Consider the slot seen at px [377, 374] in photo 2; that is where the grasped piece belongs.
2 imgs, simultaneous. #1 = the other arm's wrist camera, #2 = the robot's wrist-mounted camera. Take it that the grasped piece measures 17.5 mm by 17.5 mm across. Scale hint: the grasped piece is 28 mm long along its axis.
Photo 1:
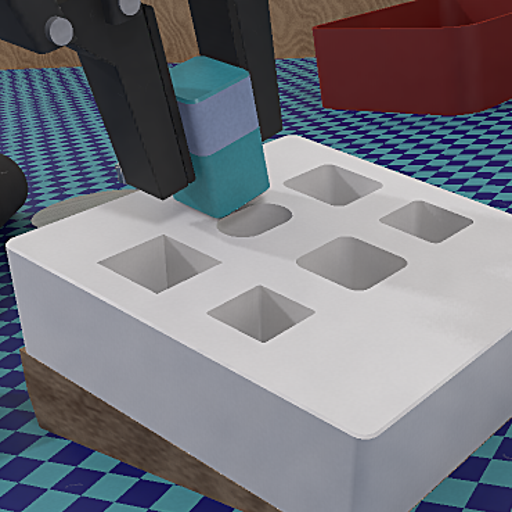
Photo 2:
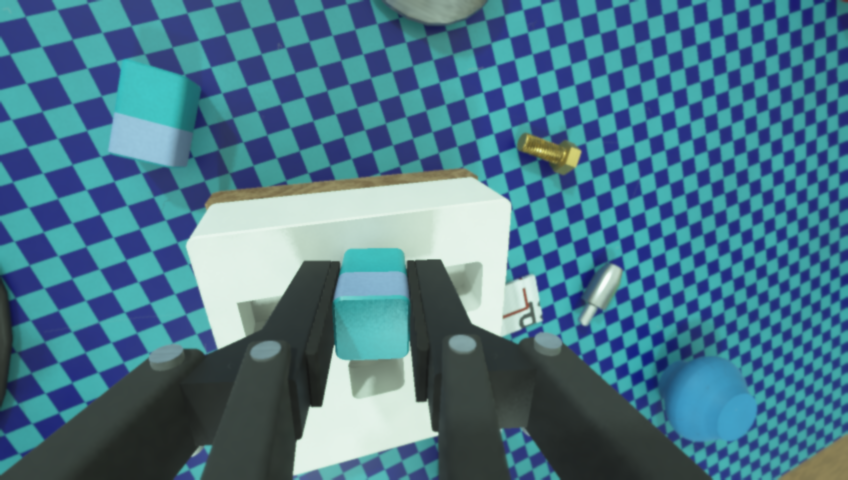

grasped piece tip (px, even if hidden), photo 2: [374, 274]
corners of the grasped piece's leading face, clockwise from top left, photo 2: [346, 249], [402, 249], [401, 297], [348, 298]
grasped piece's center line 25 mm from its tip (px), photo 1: [198, 91]
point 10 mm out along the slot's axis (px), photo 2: [383, 396]
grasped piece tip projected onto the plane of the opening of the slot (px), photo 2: [373, 271]
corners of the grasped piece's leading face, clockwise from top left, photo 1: [173, 198], [224, 168], [271, 187], [219, 220]
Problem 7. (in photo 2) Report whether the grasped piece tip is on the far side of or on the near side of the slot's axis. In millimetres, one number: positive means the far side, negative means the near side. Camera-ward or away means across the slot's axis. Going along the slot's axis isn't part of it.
-39.4
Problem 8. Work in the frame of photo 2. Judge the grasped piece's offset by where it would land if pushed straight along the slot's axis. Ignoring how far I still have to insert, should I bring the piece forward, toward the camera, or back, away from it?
I should bring it back.
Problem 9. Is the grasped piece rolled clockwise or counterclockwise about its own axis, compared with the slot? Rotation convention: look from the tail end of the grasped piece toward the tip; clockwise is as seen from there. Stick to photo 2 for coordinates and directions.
clockwise
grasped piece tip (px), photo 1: [222, 193]
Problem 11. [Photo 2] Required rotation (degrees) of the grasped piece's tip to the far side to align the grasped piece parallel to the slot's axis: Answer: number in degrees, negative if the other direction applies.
-4
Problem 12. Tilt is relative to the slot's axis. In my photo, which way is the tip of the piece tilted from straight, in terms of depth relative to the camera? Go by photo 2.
Away from the camera
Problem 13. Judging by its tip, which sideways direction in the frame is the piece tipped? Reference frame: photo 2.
Right
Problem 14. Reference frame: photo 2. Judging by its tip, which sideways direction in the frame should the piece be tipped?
Left
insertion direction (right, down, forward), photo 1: [-0.08, 0.80, 0.60]
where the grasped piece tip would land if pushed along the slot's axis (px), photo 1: [222, 201]
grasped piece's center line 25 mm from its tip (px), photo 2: [372, 322]
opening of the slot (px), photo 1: [352, 262]
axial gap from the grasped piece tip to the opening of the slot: 1.9 mm
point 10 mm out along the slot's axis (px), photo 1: [354, 219]
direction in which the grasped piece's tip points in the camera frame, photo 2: [-0.10, -0.37, 0.92]
